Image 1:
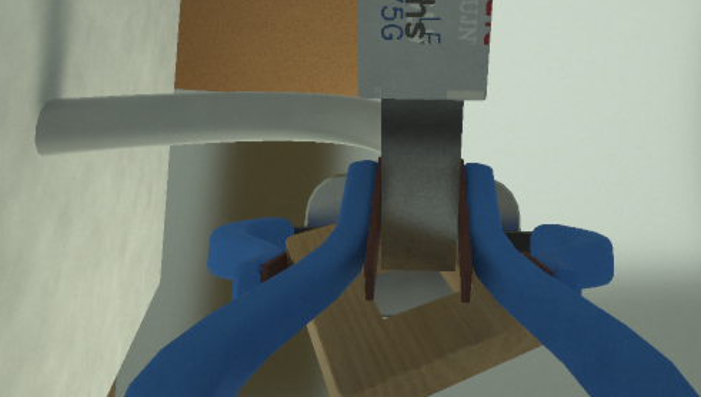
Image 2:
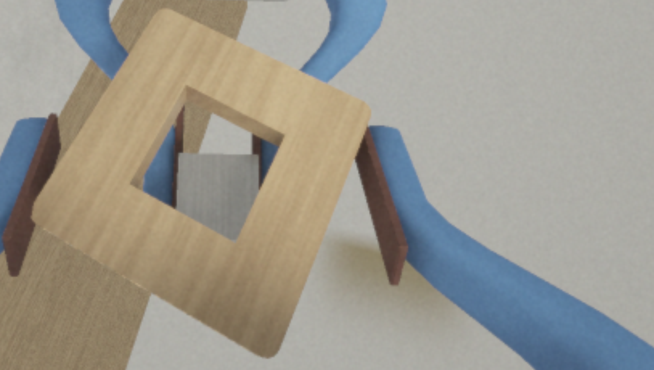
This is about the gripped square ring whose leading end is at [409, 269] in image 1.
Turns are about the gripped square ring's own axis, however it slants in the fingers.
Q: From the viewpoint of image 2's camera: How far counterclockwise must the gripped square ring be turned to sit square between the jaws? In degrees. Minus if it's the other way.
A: 26

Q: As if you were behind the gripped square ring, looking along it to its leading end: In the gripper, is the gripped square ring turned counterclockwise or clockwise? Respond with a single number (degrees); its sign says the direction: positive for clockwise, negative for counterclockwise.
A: 26

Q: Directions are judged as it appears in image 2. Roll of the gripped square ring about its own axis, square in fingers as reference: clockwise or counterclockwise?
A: Clockwise

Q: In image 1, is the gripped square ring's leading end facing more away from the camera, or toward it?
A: Toward

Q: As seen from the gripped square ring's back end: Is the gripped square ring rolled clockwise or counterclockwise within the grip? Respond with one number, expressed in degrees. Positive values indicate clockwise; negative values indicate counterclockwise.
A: 26
